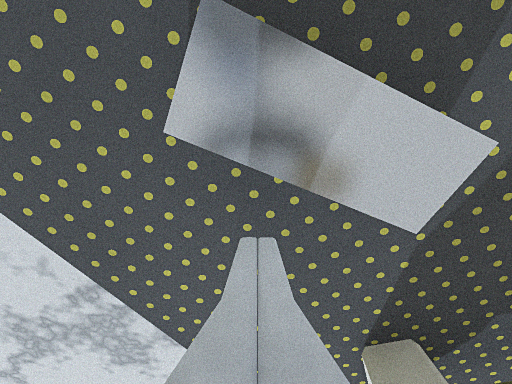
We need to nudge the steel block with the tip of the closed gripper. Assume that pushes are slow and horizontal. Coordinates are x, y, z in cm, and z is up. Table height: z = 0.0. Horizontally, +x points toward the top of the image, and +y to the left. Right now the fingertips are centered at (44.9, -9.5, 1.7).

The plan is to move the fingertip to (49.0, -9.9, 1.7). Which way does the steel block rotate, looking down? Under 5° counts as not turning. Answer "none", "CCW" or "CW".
CW

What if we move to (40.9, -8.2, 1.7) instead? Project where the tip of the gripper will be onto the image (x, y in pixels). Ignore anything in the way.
(226, 315)

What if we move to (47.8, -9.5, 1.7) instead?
(258, 168)

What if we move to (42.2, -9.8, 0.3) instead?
(263, 268)

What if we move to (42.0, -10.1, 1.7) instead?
(271, 297)

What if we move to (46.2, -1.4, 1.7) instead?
(14, 210)
